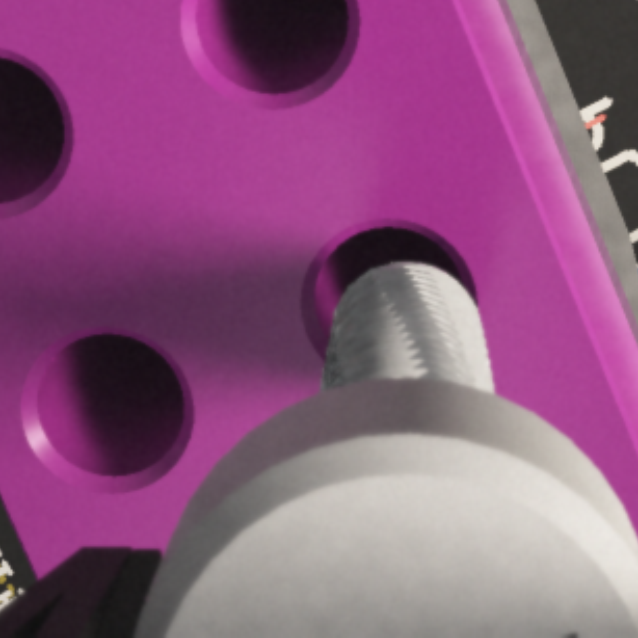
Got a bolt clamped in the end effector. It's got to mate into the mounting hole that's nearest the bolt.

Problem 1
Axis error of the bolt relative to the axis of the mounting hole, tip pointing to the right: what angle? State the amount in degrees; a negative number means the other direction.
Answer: -2
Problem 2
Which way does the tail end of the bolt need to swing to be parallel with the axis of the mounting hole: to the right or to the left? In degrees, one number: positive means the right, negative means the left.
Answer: -2
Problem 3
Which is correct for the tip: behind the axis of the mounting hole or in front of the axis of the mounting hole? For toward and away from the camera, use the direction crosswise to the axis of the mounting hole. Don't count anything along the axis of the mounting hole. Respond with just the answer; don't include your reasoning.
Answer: behind
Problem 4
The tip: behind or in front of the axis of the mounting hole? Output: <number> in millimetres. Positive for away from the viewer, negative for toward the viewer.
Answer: 1.1
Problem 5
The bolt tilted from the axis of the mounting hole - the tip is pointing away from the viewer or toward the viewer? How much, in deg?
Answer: away, 8 degrees
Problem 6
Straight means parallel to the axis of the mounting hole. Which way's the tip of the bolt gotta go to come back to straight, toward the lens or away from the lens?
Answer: Toward
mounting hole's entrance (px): [388, 304]
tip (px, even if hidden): [406, 335]
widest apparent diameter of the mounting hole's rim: 152 px
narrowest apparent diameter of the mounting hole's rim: 146 px
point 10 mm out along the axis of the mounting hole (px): [383, 334]
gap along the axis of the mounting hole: 6.5 mm
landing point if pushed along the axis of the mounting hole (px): [409, 316]
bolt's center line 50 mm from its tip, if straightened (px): [376, 537]
